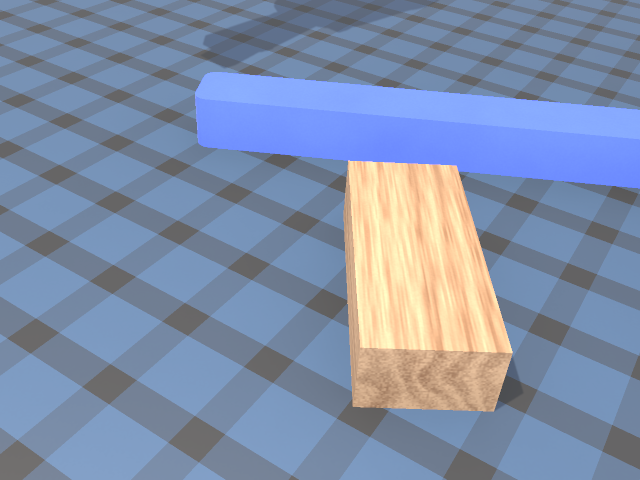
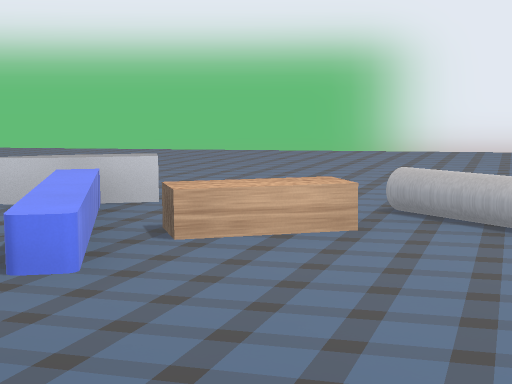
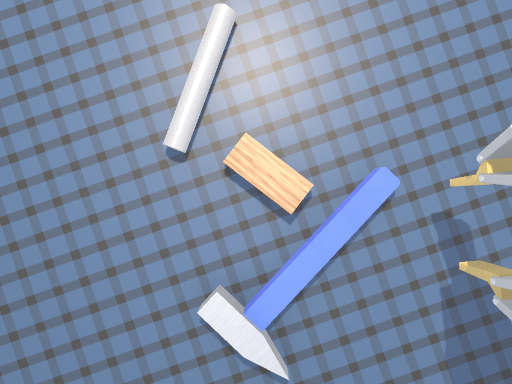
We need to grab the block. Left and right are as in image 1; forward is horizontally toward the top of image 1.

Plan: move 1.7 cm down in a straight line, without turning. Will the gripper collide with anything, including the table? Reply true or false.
false
